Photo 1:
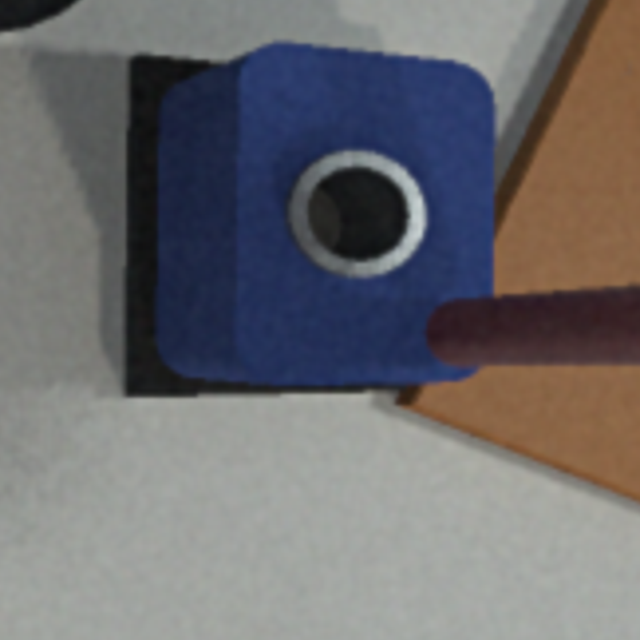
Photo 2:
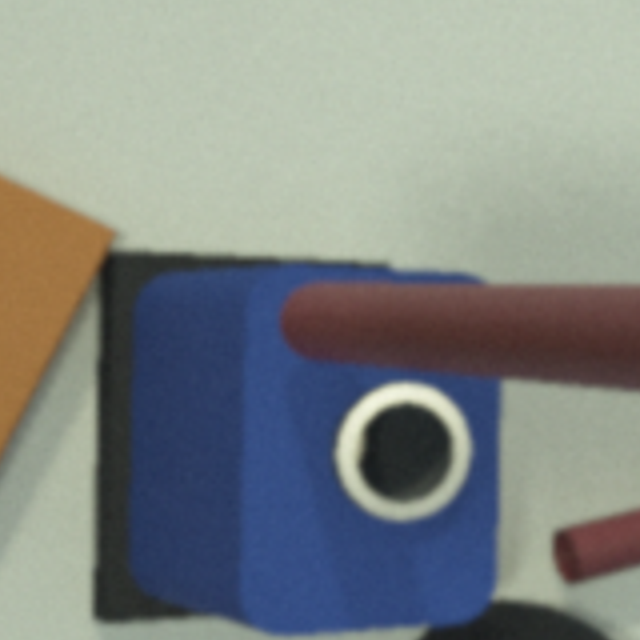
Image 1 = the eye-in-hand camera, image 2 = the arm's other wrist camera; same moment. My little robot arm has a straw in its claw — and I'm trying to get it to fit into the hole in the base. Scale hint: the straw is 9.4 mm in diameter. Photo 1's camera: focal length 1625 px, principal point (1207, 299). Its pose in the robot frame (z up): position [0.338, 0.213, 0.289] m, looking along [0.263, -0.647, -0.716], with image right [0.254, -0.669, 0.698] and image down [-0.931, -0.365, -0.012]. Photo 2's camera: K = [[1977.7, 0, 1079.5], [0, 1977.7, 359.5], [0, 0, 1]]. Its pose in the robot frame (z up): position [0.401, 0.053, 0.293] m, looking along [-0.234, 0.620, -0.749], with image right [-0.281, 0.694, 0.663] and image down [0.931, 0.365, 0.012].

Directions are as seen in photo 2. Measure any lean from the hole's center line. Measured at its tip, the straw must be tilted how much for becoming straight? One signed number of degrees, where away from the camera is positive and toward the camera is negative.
-2°

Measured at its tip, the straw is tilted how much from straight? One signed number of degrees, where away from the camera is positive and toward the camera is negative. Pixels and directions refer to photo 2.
+2°

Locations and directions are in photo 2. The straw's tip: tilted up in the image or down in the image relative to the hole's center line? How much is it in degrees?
Up, 1°

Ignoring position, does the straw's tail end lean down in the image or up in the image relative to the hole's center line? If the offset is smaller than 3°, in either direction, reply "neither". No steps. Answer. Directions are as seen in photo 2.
neither

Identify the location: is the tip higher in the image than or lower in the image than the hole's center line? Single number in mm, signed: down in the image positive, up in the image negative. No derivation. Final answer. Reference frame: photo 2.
-15.2

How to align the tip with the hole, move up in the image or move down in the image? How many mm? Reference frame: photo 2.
Down, 15.2 mm

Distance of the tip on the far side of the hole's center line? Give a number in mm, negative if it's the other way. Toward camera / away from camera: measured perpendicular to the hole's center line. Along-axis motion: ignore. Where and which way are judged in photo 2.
-12.9
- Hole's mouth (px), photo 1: (359, 213)
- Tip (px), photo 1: (460, 332)
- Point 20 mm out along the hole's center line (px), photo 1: (411, 205)
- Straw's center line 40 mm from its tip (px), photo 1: (596, 326)
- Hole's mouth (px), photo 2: (405, 452)
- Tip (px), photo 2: (319, 321)
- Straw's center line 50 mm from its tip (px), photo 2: (486, 330)
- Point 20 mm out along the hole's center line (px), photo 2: (475, 460)
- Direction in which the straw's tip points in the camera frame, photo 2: [-0.63, -0.03, 0.78]
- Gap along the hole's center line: 3.2 mm
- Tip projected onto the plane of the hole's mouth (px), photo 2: (309, 322)
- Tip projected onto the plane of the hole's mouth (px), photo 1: (452, 332)
